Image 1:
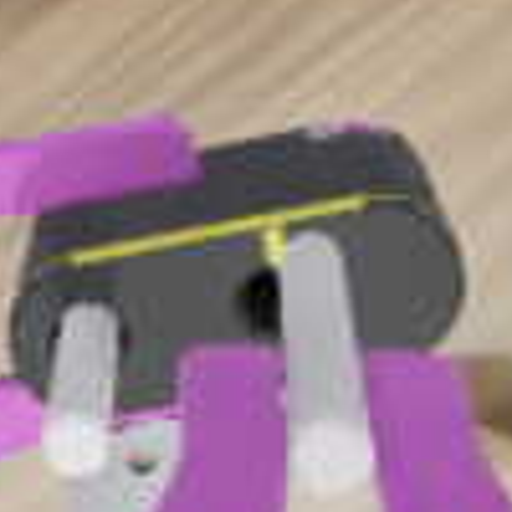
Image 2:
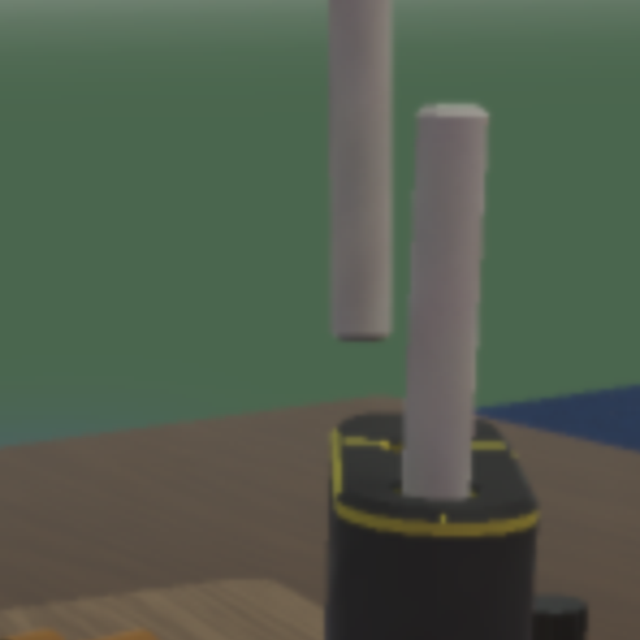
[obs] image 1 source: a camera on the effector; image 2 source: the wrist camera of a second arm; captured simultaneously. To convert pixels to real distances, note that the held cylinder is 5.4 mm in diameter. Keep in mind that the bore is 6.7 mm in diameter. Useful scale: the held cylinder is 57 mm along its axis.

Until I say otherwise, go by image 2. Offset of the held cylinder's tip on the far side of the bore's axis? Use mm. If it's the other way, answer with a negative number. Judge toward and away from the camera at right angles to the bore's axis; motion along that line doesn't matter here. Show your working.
Image 2: leading end at (361, 338), bore at (423, 445)
Image 1: leading end at (310, 261), bore at (274, 303)
Let g be the gap along the axis, d the offset away from image 2's camera, and s the offset to the right in image 2
s ≈ -5.8 mm
In image 2 it looks 9.3 mm out along the axis: 0.98 g + 0.19 d = 9.3
In image 1 it looks 3.5 mm across the axis (right is positive): 1.0 d + 0.03 s = 3.5
Solving: g = 8.8 mm, d = 3.7 mm
Answer: +3.7
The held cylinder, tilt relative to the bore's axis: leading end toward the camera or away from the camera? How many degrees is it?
Away, 1°
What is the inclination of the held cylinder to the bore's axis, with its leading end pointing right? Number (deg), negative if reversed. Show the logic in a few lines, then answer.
Leading end at (361, 338)
20 mm back along its center line: (360, 109)
If it were straight, that would be at (369, 109)
The difference has a component of 9.4 px left
At about 11.6 px/mm, that's 9.4 / 11.6 = 0.8 mm
Its rear end leans asin(0.8 / 20) = 2° that way, so its leading end points right
Answer: +2
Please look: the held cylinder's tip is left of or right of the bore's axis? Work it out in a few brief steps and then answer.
Leading end at (361, 338), bore at (423, 445)
Gap along the axis ≈ 8.8 mm
Pushed straight in, it lands at (357, 435)
Its miss has a component of 66.2 px left
Scale that way ≈ 11.37 px/mm
Offset = 66.2 / 11.37 = 5.8 mm
Answer: Left
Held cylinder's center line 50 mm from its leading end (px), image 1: (328, 425)
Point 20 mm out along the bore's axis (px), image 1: (283, 369)
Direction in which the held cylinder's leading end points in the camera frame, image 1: [0.10, -0.14, 0.99]
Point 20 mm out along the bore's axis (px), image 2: (433, 216)
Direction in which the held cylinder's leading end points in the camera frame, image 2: [0.02, 0.98, 0.22]
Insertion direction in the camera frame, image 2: [-0.02, 0.98, 0.20]
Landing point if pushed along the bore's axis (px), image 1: (305, 236)
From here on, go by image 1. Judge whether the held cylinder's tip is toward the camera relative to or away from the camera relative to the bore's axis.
Toward
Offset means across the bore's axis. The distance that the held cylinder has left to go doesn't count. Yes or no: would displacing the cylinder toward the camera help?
No
